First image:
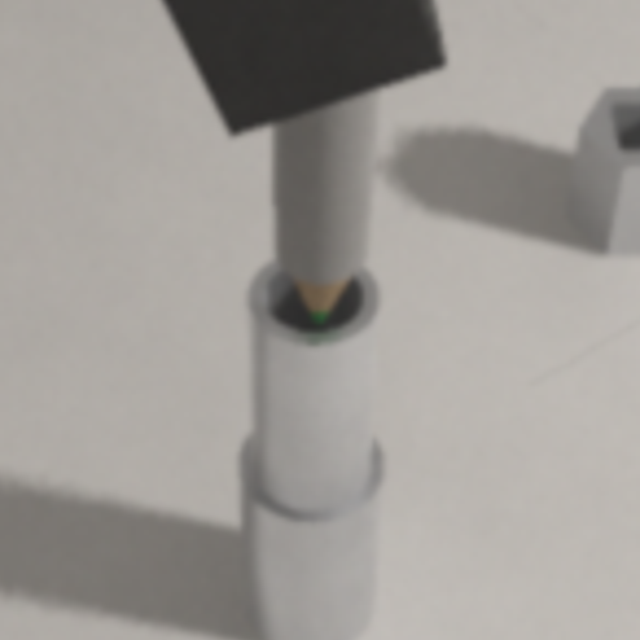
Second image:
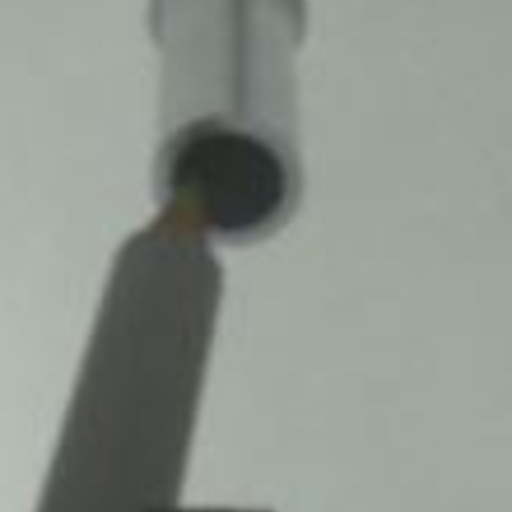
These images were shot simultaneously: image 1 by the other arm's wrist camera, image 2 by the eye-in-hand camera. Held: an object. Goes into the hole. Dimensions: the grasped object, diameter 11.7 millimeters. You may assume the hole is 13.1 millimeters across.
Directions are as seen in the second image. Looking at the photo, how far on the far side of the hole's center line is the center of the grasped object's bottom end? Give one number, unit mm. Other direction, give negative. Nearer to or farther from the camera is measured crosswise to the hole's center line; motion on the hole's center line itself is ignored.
0

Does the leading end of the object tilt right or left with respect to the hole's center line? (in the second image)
right

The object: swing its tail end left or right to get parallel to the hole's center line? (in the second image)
right
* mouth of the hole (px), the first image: (313, 296)
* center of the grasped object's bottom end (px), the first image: (318, 317)
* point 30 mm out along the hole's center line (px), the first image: (316, 118)
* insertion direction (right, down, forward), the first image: [0.04, 0.67, 0.74]
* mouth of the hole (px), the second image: (227, 182)
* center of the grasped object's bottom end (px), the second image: (191, 184)
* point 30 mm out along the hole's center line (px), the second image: (228, 385)
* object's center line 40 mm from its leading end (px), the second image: (118, 466)
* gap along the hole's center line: 0 mm
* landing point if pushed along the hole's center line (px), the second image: (191, 182)
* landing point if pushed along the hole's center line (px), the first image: (318, 319)
